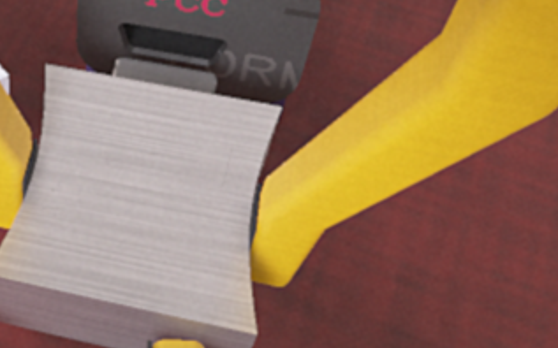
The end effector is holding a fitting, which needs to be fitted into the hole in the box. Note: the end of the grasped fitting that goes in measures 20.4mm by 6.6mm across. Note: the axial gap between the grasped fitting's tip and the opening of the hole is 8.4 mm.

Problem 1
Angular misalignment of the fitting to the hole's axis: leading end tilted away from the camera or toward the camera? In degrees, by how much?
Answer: 5° toward
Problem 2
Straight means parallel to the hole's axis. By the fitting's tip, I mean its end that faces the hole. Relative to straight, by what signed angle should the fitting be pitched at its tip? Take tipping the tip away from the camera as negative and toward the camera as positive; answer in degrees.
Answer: -5°
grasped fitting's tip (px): [165, 74]
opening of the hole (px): [171, 45]
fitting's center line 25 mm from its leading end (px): [144, 181]
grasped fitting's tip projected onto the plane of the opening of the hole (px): [171, 44]
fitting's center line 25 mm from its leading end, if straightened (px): [145, 175]
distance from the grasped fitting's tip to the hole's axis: 0.3 mm
